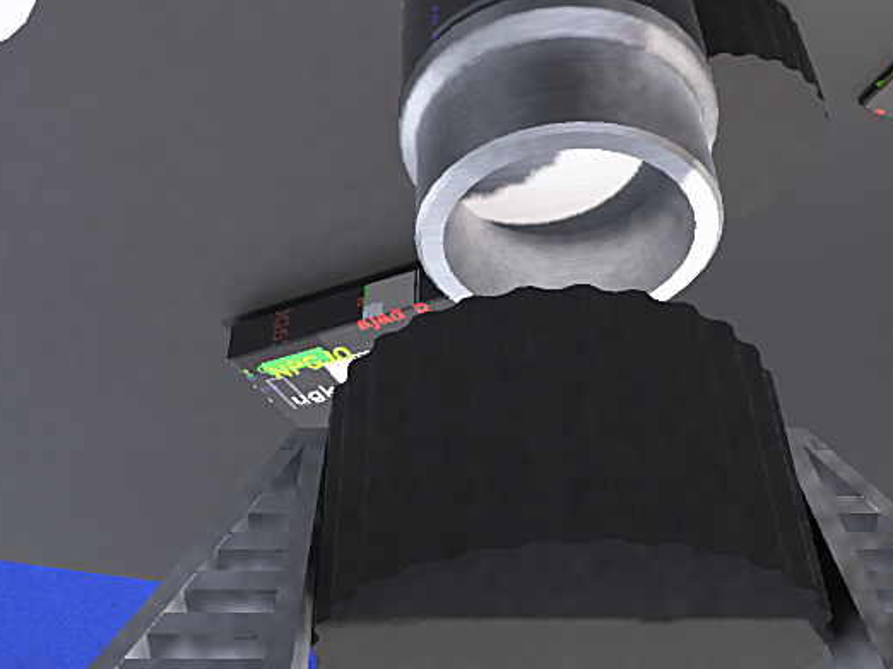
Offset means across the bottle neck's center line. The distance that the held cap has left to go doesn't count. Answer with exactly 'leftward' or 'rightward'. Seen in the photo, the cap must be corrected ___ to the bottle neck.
rightward
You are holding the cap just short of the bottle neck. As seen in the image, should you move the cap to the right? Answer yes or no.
Yes
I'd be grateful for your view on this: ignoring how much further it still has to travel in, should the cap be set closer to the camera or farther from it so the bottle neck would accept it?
farther
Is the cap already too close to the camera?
Yes
